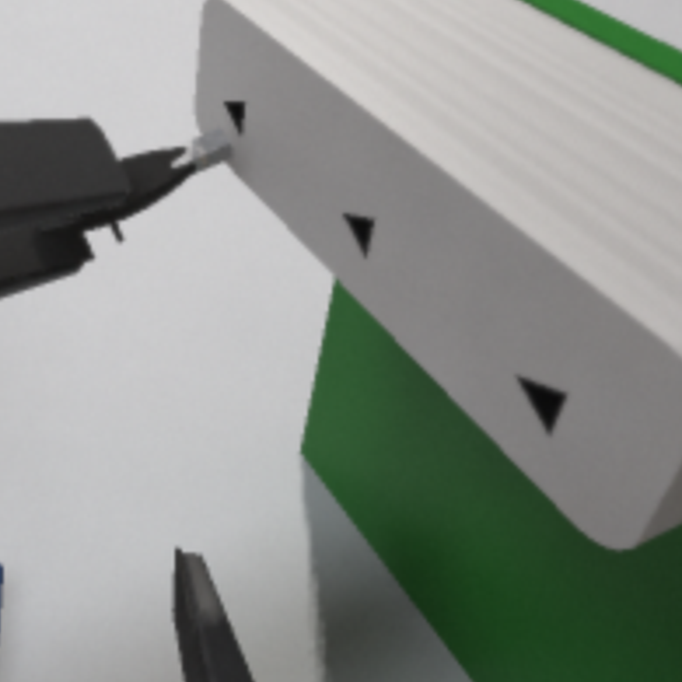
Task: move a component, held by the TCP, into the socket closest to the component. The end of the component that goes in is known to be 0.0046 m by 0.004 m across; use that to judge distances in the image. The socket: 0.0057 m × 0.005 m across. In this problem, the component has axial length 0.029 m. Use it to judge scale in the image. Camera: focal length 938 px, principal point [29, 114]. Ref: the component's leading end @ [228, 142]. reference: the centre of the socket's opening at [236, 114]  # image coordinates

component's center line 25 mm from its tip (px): [63, 215]
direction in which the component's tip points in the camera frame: [0.91, -0.41, -0.05]
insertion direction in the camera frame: [0.93, -0.23, 0.29]
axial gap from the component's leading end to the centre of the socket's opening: 0.9 mm
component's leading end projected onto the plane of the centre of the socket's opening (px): [233, 141]
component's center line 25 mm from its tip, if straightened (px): [62, 188]
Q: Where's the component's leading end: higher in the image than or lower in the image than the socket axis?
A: lower
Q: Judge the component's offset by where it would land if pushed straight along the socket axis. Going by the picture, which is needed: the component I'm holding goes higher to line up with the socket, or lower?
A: higher
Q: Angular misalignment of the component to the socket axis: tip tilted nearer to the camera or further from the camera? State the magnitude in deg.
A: nearer, 20°
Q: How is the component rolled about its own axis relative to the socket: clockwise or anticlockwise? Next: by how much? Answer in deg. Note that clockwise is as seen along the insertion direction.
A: Unclear from this view: somewhere between 50° clockwise and 1° clockwise. I'd look again from closer, or from another side.
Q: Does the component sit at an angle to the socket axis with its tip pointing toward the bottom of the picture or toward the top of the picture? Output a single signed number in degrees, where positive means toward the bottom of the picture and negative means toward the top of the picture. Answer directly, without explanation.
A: -9
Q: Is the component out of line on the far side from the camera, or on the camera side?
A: On the far side from the camera, 2.9 mm.
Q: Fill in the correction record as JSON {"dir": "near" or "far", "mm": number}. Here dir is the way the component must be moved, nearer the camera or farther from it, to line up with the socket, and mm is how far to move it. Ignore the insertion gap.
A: {"dir": "near", "mm": 2.9}
